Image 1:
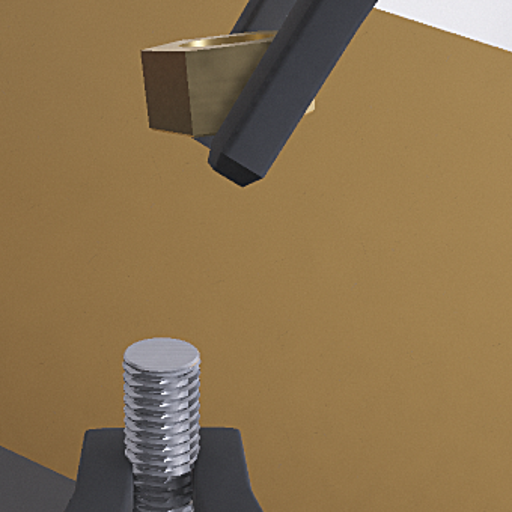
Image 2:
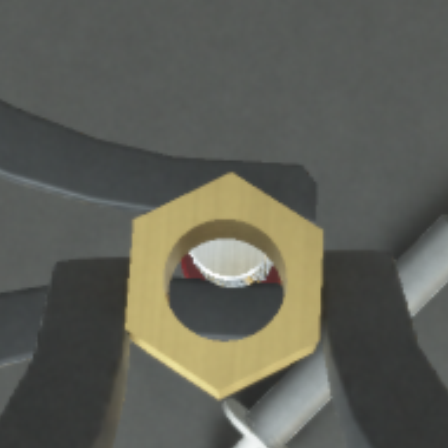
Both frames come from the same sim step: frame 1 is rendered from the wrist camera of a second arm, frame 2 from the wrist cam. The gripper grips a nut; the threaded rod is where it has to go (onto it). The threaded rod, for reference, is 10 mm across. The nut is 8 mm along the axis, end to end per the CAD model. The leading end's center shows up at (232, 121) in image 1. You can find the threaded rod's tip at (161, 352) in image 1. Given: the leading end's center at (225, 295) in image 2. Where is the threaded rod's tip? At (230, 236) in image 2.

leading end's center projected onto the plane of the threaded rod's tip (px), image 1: (225, 349)
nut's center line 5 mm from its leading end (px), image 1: (228, 74)
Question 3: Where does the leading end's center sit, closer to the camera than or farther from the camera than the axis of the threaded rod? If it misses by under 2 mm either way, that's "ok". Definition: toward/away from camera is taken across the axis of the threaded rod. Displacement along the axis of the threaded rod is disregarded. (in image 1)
ok
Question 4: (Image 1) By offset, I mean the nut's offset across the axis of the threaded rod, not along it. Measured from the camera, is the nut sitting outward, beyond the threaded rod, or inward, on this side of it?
Outward
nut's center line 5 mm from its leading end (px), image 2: (225, 286)
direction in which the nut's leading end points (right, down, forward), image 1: [0.11, 0.90, 0.41]
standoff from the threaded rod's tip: 28.0 mm
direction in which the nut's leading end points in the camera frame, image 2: [0.01, 0.25, 0.97]
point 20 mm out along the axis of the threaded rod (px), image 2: (224, 215)
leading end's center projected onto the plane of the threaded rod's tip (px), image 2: (233, 309)
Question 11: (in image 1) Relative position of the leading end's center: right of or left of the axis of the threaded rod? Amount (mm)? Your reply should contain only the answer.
right, 8.0 mm
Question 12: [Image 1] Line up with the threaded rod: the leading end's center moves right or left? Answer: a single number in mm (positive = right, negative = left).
-8.0
